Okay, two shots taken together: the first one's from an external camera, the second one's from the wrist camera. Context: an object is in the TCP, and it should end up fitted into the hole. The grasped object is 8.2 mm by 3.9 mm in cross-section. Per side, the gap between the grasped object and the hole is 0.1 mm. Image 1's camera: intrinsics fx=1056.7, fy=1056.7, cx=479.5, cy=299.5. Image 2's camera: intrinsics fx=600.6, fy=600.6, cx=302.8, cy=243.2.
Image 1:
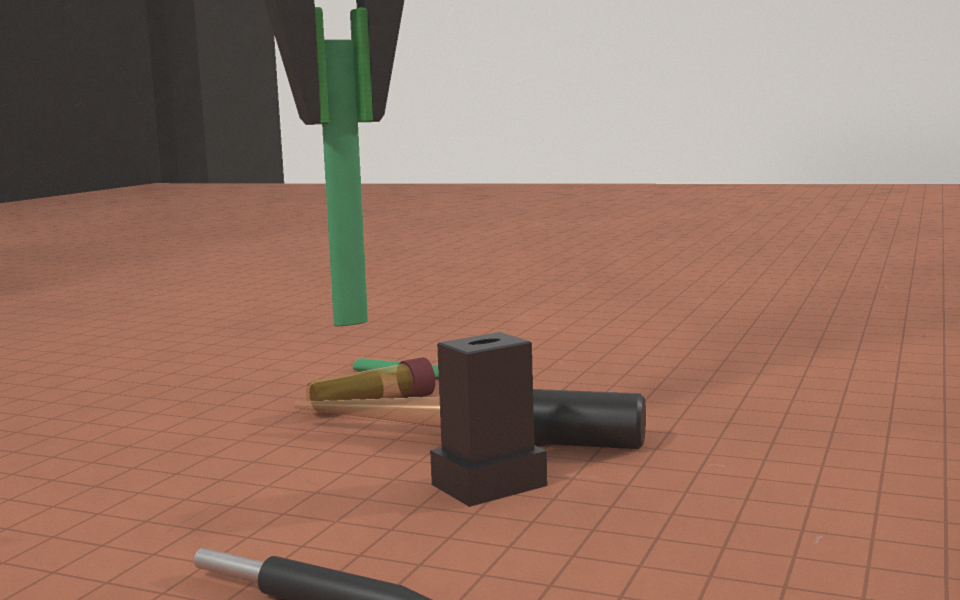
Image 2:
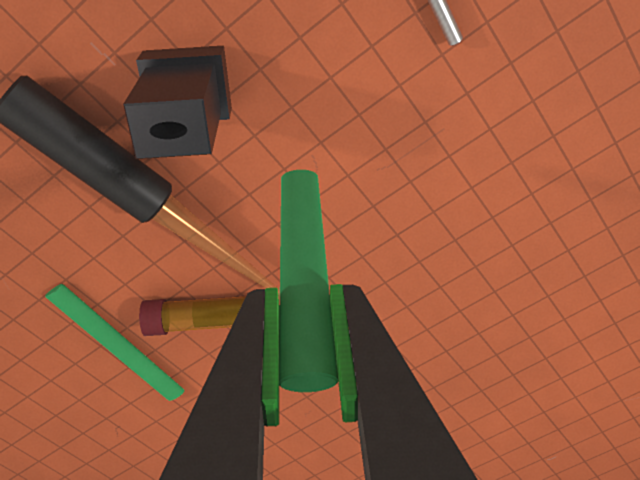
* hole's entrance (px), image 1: (484, 341)
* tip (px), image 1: (351, 323)
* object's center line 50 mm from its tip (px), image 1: (338, 95)
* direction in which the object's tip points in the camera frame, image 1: [0.03, 0.98, 0.18]
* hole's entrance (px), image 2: (168, 130)
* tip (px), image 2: (299, 176)
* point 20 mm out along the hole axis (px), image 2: (152, 170)
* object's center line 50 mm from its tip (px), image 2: (306, 327)
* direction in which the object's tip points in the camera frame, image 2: [-0.03, -0.55, 0.83]
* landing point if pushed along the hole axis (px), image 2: (298, 163)
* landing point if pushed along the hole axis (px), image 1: (352, 352)
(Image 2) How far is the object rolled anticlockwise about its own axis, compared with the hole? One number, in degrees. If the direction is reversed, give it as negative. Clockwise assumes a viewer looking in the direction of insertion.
-1
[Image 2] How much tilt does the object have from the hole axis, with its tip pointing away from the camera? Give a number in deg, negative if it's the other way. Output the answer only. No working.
0
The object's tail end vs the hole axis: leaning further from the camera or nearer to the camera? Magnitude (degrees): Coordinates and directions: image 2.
0°
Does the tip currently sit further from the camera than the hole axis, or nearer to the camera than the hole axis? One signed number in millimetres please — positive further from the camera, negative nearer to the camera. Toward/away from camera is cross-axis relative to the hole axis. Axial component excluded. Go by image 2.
3
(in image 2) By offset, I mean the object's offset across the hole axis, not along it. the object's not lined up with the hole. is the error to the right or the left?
to the right
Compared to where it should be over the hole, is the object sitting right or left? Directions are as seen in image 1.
left
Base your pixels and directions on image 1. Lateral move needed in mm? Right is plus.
30 mm
